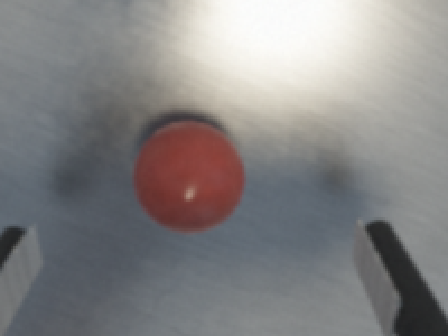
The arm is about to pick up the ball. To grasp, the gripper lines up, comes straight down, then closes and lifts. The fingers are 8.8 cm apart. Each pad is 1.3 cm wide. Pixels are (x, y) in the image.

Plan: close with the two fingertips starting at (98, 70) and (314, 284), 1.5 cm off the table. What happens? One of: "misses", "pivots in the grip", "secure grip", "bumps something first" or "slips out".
secure grip
